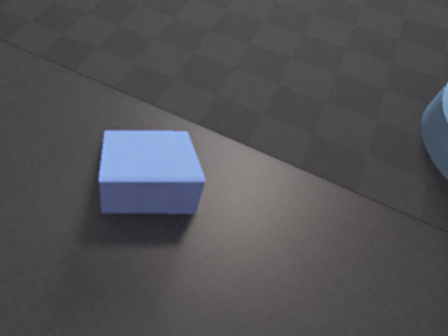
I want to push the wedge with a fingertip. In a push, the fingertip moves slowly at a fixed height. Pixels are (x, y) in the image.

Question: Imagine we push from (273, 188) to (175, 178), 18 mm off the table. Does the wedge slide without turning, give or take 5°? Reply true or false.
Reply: false
